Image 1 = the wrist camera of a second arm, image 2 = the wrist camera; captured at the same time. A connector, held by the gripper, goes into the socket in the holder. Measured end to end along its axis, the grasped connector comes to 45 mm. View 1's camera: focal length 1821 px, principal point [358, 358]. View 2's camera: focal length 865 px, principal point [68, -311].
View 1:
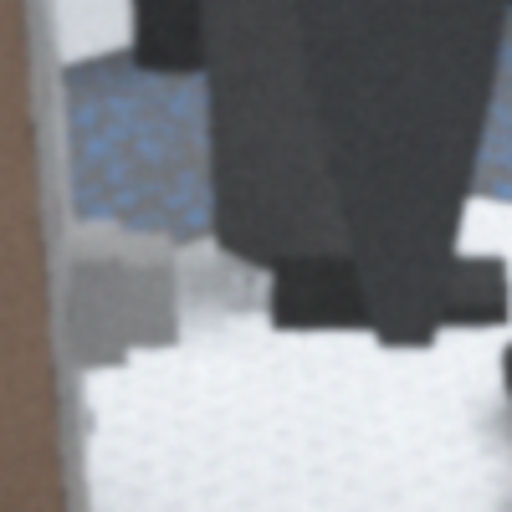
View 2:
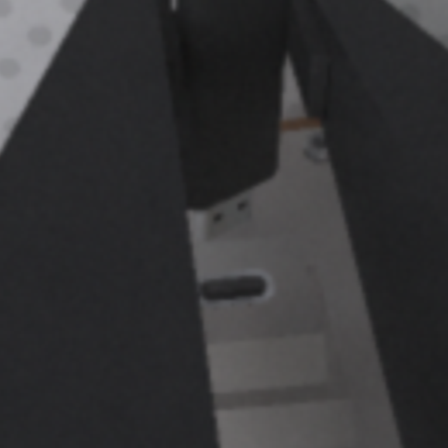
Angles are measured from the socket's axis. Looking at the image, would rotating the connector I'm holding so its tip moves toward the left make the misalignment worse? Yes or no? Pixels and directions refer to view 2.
Yes
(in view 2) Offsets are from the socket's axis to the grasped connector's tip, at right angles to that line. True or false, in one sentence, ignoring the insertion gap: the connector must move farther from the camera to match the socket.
False, it must not move farther from the camera.
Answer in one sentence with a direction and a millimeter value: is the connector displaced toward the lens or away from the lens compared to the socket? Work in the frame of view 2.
It is displaced 2 mm away from the lens.
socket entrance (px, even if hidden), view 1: [174, 288]
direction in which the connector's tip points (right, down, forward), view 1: [-1.00, 0.01, 0.03]
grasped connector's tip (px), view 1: [228, 294]
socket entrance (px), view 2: [233, 288]
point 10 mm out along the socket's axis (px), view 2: [223, 226]
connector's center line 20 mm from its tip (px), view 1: [352, 292]
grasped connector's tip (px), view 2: [223, 224]
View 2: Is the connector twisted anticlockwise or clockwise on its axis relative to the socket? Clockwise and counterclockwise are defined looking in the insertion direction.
anticlockwise
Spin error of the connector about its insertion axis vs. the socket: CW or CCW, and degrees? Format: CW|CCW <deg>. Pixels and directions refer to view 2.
CCW 29
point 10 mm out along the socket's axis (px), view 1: [236, 284]
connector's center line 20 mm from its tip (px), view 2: [229, 92]
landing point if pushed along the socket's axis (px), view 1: [174, 297]
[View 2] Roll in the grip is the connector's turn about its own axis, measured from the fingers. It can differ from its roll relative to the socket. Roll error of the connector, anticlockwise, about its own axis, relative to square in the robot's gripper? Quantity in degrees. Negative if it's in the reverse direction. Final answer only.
29
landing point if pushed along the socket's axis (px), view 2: [231, 277]
